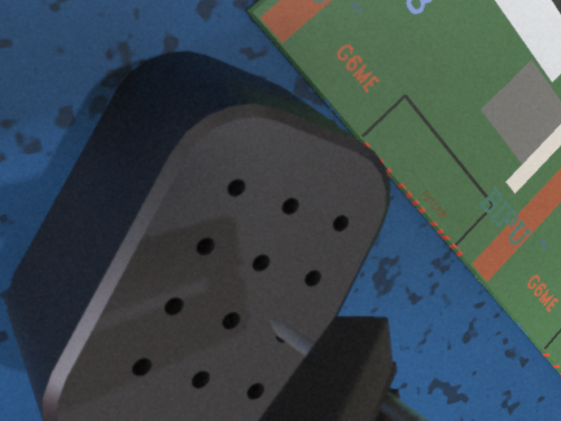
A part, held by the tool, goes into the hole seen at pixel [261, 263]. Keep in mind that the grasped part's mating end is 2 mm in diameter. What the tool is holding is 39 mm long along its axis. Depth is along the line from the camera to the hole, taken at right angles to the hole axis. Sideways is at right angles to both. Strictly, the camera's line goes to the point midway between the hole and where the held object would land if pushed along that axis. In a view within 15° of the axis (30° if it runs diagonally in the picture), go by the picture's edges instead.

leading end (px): [270, 319]
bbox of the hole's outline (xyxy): [252, 254, 269, 271]
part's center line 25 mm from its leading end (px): [382, 400]
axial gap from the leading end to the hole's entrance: 16.1 mm
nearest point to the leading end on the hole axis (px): [302, 310]
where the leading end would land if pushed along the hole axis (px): [231, 270]
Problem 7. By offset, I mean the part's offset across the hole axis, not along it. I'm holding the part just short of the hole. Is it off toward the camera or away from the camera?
It's off toward the camera.
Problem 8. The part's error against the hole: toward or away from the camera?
Toward
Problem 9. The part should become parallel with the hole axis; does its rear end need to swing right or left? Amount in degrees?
left, 9°
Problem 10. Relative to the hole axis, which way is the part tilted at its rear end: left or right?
right
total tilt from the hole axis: 10°
